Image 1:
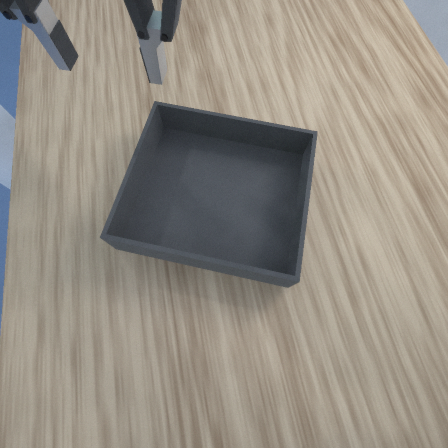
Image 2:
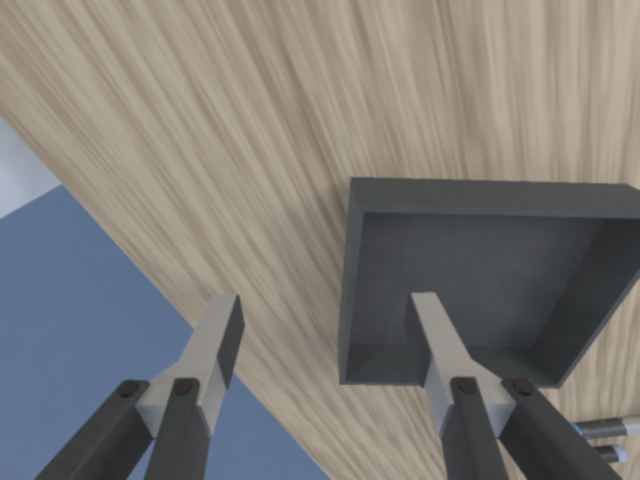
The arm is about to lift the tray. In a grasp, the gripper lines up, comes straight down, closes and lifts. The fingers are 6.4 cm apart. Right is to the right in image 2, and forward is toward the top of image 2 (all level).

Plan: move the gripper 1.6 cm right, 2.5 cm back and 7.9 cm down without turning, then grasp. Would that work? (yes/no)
yes

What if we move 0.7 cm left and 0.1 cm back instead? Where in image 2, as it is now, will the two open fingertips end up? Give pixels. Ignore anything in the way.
(226, 311) and (388, 310)

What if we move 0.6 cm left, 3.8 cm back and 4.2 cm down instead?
(256, 305) and (368, 304)

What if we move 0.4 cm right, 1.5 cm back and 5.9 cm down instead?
(273, 255) and (384, 254)

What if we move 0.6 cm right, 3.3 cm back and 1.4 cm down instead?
(269, 339) and (401, 338)

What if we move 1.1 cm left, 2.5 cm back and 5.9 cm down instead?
(250, 268) and (358, 267)

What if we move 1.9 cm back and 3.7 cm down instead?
(262, 285) and (384, 285)

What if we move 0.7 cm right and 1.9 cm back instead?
(265, 342) and (416, 341)
